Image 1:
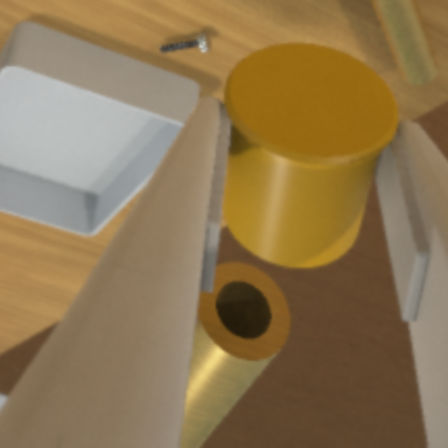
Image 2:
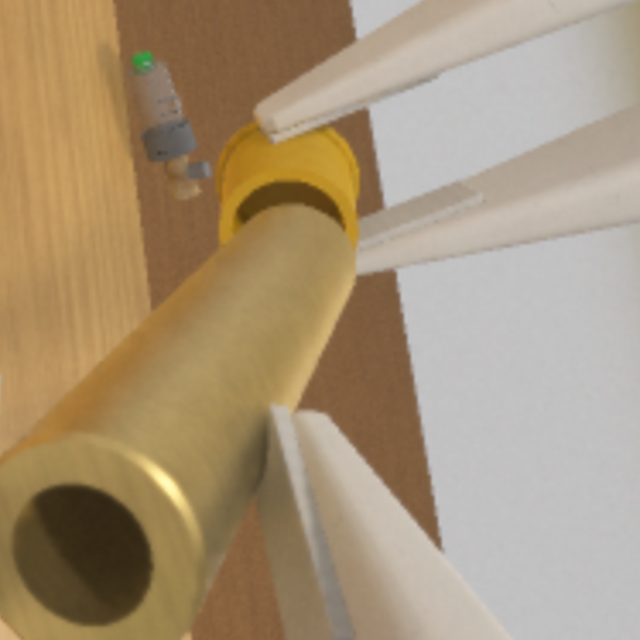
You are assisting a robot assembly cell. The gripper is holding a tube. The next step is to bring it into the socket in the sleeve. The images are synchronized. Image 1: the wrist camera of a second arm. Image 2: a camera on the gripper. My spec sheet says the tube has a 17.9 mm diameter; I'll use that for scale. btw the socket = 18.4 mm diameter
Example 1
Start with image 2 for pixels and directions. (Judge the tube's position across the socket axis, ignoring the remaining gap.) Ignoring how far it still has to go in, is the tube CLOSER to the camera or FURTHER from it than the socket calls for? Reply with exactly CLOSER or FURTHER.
CLOSER

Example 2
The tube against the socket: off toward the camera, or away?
toward the camera

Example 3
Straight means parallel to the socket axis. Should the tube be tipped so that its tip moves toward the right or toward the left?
Its tip should move toward the left.

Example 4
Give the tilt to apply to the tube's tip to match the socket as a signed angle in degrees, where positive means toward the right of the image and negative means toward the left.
-8.1°

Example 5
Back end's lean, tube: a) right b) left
b

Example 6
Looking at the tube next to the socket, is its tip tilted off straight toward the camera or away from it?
Its tip is tilted off away from the camera.

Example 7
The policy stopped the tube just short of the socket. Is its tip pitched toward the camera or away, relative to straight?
Its tip is pitched away from the camera.

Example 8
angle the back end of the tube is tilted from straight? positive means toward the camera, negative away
+13.1°
